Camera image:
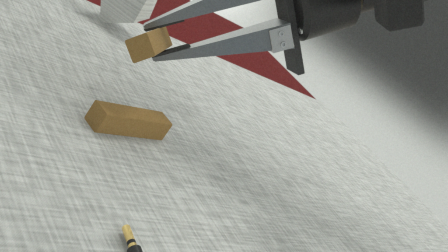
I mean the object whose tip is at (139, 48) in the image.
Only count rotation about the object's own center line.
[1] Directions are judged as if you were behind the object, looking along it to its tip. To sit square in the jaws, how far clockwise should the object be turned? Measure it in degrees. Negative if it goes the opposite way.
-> -8
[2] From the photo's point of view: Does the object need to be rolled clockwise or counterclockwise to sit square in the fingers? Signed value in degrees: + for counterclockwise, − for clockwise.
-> -8
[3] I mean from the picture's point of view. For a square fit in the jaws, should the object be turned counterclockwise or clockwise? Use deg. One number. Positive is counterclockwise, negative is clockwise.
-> -8
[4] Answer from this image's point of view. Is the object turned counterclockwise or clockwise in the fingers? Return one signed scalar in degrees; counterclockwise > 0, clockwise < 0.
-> 8
